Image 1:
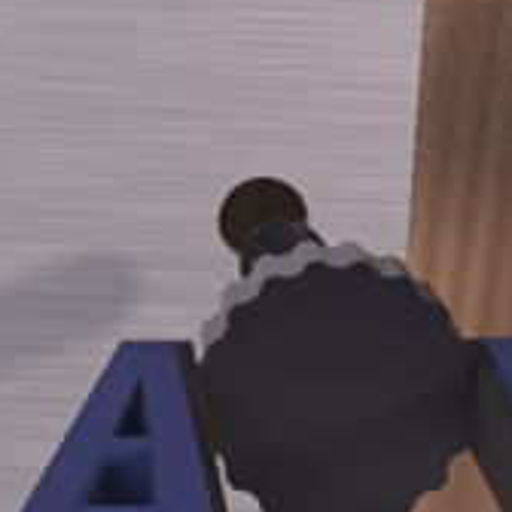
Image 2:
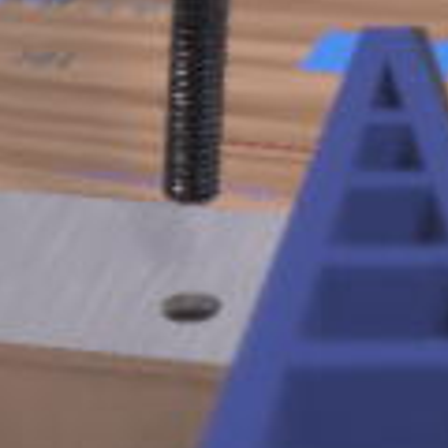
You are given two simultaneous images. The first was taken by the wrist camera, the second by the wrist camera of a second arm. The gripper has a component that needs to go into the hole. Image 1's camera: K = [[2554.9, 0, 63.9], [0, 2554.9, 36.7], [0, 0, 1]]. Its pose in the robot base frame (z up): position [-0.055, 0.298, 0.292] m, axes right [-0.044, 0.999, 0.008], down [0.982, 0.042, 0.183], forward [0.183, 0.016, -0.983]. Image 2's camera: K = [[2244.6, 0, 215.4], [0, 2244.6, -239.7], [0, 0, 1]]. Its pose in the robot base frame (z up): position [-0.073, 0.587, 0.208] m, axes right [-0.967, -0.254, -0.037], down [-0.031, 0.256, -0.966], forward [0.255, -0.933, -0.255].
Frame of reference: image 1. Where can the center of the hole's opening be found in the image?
(263, 221)

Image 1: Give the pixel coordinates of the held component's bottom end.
(283, 261)

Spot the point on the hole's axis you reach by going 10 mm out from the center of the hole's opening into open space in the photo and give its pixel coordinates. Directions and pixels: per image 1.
(272, 249)

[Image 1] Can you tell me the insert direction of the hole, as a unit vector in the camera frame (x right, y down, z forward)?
[-0.01, -0.18, 0.98]

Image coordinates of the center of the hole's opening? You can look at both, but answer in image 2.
(190, 307)

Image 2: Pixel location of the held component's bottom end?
(190, 194)

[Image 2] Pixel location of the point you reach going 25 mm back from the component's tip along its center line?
(199, 20)

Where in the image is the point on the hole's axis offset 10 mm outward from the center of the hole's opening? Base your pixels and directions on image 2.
(187, 240)

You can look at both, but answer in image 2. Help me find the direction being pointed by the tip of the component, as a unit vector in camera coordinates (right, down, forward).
[-0.05, 0.97, 0.25]

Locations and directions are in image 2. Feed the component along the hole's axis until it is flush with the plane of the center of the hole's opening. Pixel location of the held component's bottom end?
(195, 309)

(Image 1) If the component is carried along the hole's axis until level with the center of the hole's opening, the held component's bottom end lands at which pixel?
(266, 212)

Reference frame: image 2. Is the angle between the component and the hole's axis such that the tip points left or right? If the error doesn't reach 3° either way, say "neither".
left

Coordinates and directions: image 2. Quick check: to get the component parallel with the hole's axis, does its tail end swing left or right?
left

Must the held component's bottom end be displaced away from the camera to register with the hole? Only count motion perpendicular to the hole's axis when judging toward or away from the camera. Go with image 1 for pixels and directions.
yes
